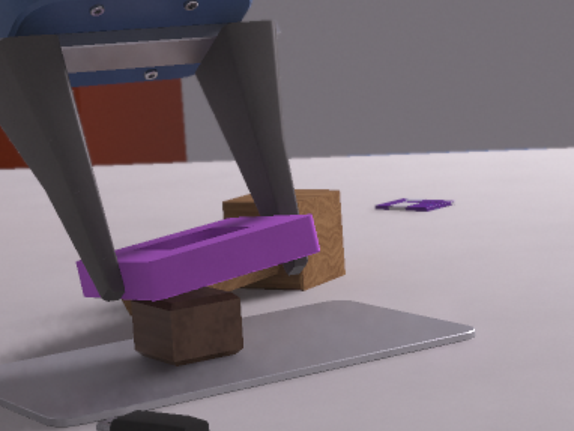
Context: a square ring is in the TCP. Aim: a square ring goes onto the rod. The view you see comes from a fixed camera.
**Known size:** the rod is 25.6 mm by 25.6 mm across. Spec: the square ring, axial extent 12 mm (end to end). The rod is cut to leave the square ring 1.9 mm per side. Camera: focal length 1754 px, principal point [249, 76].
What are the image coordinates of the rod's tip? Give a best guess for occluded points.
[184, 293]

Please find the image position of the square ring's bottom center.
[199, 274]

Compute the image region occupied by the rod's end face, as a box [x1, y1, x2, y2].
[138, 284, 231, 302]

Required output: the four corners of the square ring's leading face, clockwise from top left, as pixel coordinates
[81, 297], [237, 251], [323, 250], [156, 301]

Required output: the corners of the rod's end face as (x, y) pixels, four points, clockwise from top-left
[138, 294], [196, 284], [231, 292], [172, 302]

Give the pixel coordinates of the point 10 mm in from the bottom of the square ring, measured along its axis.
[192, 243]

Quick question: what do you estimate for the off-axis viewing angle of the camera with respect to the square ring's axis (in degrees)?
83 deg

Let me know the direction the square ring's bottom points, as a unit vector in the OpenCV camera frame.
[0.22, 0.97, 0.02]

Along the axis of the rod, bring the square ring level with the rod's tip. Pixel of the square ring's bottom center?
[201, 295]

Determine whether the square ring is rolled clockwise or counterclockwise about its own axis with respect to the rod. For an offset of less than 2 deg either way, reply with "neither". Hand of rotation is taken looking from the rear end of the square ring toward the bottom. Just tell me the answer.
Clockwise

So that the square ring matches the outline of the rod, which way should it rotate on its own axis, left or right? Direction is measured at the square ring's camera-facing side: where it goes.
Right

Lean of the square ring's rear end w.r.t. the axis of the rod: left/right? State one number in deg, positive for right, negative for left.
-9

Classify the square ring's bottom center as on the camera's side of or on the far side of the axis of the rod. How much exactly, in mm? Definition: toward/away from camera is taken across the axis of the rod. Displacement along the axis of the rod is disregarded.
Unclear from this view: somewhere between 9.0 mm to the camera's side and 3.0 mm to the far side. I'd look again from closer, or from another side.

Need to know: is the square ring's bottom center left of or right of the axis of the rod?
Right

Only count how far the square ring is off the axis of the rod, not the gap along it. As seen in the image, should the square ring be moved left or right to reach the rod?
Left

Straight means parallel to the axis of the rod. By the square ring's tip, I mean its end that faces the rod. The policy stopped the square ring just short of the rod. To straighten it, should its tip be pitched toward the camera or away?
Its tip should be pitched away from the camera.

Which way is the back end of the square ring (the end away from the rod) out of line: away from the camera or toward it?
Away from the camera
